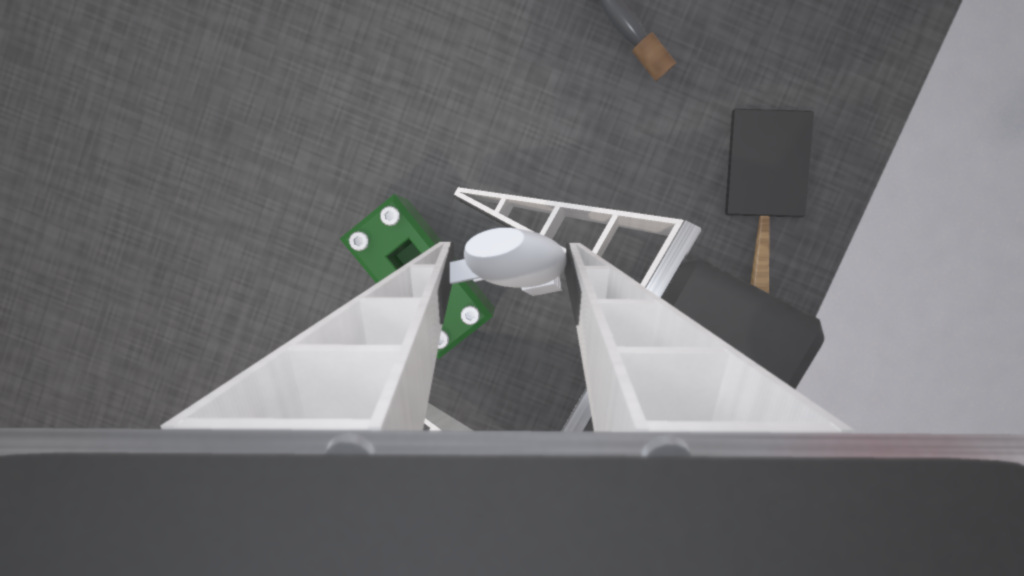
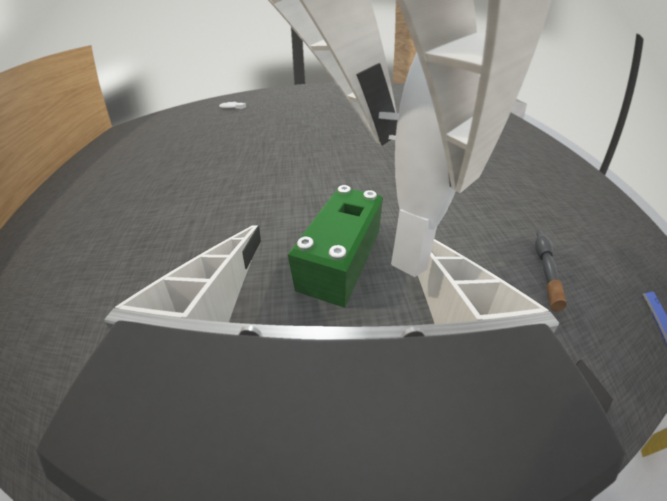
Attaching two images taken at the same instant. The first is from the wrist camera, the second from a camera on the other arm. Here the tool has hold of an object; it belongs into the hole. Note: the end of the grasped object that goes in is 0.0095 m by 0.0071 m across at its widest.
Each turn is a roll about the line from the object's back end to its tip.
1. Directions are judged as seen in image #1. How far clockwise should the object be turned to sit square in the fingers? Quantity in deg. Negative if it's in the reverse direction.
+10
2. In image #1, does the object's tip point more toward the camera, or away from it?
Away
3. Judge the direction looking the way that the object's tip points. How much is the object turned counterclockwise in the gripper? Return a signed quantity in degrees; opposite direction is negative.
+10
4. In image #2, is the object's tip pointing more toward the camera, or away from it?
Away
